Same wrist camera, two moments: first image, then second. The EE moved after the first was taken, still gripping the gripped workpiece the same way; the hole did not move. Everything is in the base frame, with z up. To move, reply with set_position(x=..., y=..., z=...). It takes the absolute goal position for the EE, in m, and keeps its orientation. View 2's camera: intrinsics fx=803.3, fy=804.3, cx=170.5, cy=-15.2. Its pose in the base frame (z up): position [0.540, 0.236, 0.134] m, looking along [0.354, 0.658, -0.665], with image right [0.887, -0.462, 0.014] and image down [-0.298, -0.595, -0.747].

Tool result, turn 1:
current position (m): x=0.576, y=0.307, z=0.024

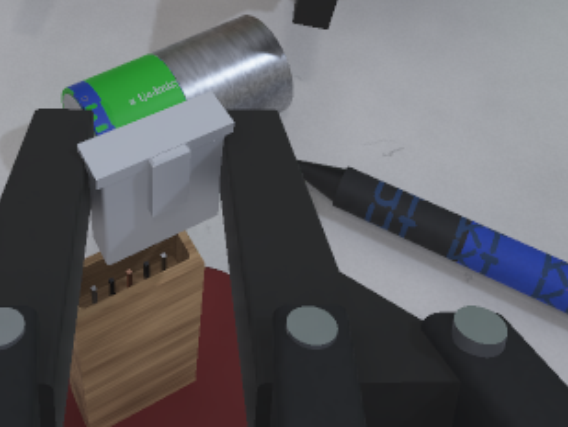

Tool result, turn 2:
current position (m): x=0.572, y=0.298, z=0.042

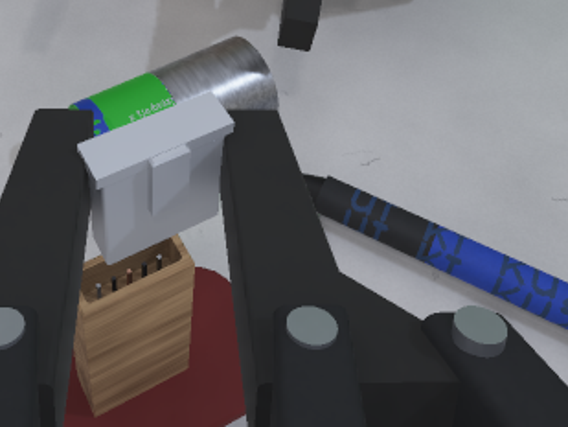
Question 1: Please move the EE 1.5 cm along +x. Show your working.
Now at x=0.572, y=0.298, z=0.042
Move by x=0.015, y=0.000, z=0.000
x: 0.572 + 0.015 = 0.587
y: 0.298 + 0.000 = 0.298
z: 0.042 + 0.000 = 0.042
Answer: set_position(x=0.587, y=0.298, z=0.042)
